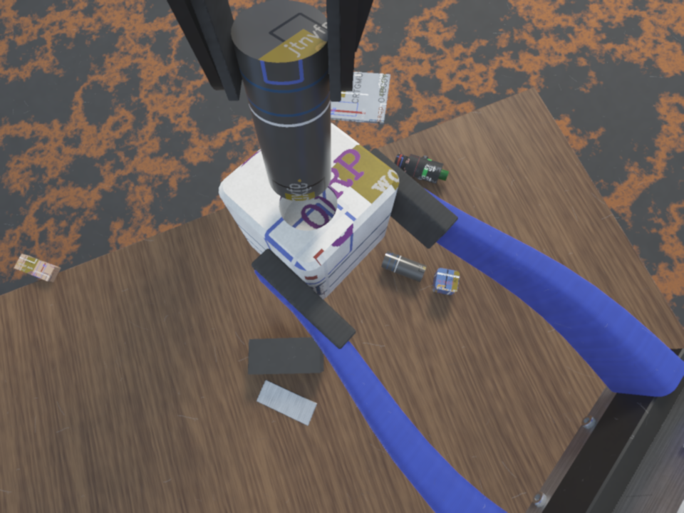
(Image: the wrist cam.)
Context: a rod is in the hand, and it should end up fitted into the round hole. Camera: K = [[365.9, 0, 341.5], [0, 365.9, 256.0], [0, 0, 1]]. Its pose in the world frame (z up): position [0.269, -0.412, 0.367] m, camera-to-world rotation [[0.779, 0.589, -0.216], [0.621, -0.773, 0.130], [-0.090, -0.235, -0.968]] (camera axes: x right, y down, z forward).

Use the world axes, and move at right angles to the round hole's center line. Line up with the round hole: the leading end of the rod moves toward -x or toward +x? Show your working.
Move to the right ≈ 0.8 mm, along [0.64, 0.76, -0.11]
Move further from the camera ≈ -3.1 mm, along [-0.77, 0.63, -0.09]
x: 0.8 × 0.64 + -3.1 × -0.77 = 2.9 mm
Final answer: +x
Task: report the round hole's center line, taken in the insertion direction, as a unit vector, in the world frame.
[0.00, -0.14, -0.99]
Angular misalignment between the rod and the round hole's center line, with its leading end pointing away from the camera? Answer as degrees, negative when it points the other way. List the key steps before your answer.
Leading end at (299, 174)
30 mm back along its center line: (287, 81)
If it were straight, that would be at (283, 92)
The difference has a component of 10.7 px further from the camera
At about 3.85 px/mm, that's 10.7 / 3.85 = 2.8 mm
Its rear end leans asin(2.8 / 30) = 5° that way, so its leading end points nearer to the camera
Final answer: -5
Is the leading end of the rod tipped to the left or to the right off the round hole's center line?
Left
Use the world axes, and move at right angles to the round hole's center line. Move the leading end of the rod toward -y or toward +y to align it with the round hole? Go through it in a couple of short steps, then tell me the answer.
Move to the right ≈ 0.8 mm, along [0.64, 0.76, -0.11]
Move further from the camera ≈ -3.1 mm, along [-0.77, 0.63, -0.09]
y: 0.8 × 0.76 + -3.1 × 0.63 = -1.3 mm
Final answer: -y
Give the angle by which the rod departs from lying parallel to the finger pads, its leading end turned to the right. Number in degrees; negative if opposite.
-1
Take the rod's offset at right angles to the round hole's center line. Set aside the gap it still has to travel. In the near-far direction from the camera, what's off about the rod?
It's too far from the camera.
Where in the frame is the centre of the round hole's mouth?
(308, 203)
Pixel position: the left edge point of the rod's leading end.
(268, 179)
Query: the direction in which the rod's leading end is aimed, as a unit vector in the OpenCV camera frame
[-0.02, 0.43, 0.90]
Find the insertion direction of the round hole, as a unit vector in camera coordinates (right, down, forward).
[0.00, 0.34, 0.94]
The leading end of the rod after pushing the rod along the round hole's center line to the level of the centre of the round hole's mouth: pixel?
(303, 195)
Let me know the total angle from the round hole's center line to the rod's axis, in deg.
6
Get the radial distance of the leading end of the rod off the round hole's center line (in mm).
3.2
